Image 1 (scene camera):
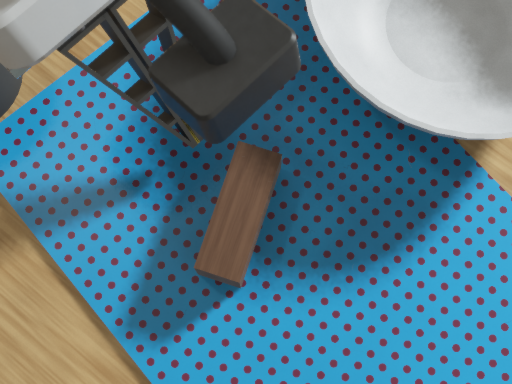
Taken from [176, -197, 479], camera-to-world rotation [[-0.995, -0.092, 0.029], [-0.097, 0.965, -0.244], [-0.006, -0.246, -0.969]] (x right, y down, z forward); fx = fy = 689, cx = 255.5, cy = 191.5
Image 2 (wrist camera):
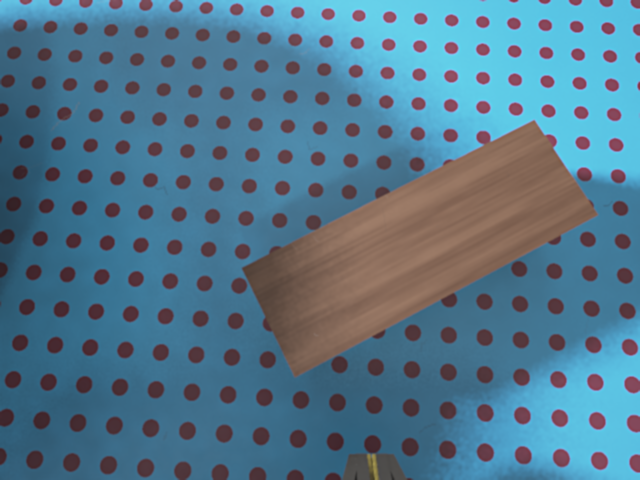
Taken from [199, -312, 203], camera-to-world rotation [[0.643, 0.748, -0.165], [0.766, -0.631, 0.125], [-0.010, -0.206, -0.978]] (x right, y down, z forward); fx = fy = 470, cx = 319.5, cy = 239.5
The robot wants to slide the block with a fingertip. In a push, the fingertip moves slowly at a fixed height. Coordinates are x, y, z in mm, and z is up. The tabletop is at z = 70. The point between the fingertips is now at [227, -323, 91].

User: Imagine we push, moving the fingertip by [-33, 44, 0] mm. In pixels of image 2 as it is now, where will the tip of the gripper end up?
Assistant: [414, 233]

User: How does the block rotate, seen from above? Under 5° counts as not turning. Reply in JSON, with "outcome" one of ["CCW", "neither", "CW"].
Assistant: {"outcome": "CW"}

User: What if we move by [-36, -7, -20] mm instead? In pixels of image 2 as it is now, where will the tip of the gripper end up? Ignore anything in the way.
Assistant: [258, 358]

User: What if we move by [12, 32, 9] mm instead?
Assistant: [529, 423]

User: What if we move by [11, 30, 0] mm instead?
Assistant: [502, 418]

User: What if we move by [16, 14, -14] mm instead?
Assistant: [449, 468]
